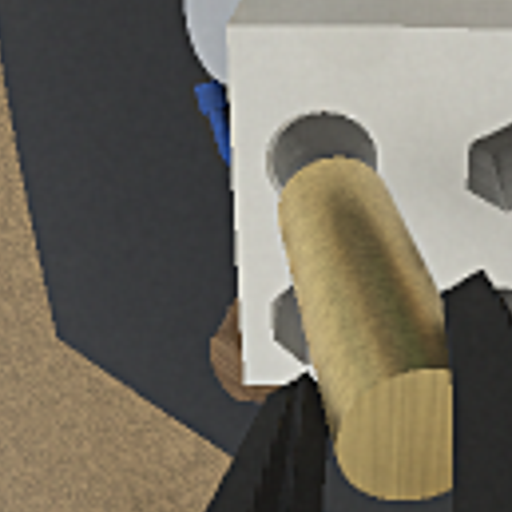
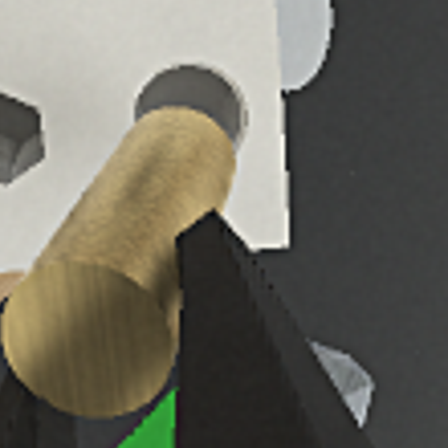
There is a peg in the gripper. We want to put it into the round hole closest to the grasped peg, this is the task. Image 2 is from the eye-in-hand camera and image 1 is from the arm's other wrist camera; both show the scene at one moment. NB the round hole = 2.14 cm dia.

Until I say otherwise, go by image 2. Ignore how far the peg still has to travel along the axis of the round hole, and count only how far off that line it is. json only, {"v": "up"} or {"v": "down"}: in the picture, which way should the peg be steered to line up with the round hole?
{"v": "up"}

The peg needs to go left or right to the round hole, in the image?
Right

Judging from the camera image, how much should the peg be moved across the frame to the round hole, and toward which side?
2.9 mm toward the right

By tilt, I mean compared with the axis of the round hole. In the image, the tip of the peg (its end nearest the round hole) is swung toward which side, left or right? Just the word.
right

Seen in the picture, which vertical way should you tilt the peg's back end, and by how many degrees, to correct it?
Up, 2°

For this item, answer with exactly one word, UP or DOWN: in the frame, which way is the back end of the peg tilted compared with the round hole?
DOWN
